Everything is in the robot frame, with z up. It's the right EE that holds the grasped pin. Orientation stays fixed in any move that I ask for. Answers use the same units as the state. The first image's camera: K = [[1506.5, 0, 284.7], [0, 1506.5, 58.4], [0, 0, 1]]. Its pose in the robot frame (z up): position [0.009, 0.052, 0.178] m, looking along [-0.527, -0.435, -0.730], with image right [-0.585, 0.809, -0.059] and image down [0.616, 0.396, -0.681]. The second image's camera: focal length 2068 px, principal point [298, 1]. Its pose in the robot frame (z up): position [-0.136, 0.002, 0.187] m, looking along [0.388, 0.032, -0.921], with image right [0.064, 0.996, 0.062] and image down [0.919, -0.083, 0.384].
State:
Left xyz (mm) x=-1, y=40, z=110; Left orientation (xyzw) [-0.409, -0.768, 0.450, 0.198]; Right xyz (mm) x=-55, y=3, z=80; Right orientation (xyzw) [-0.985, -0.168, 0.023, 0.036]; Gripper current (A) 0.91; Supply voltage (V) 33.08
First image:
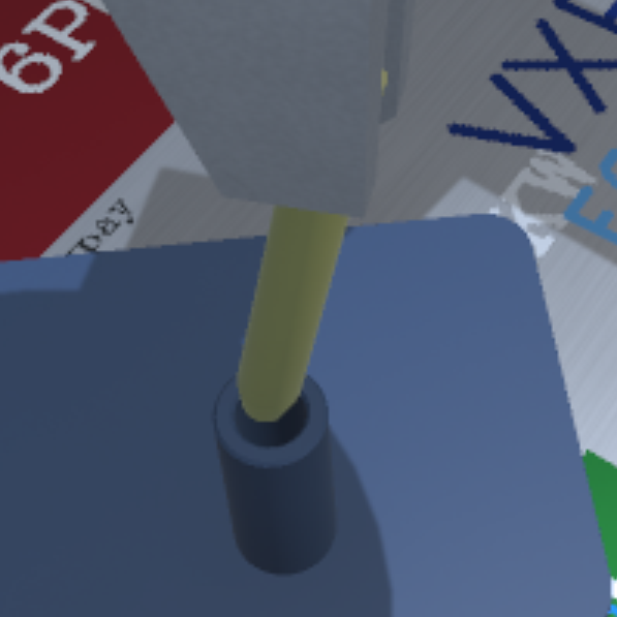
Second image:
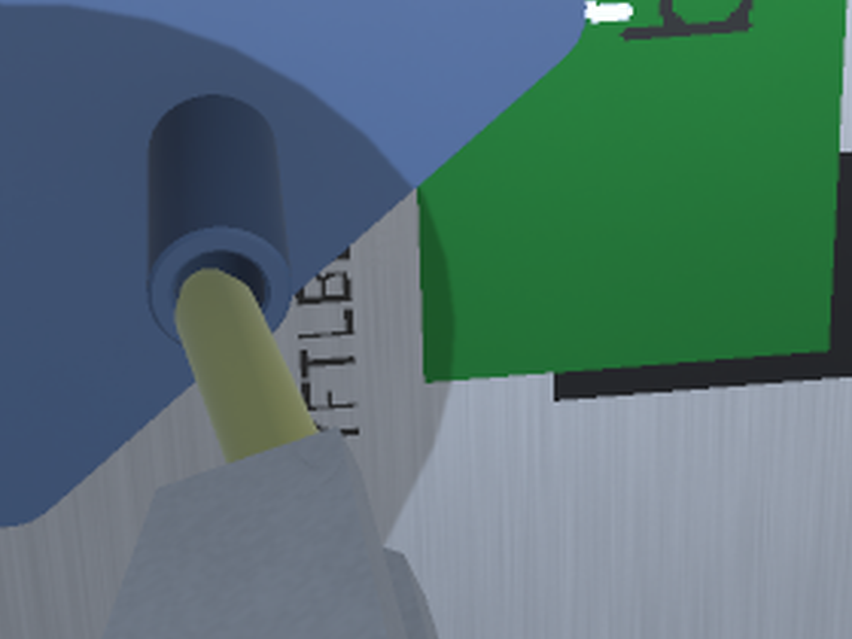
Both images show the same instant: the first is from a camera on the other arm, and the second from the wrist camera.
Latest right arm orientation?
[-0.985, -0.168, 0.023, 0.036]
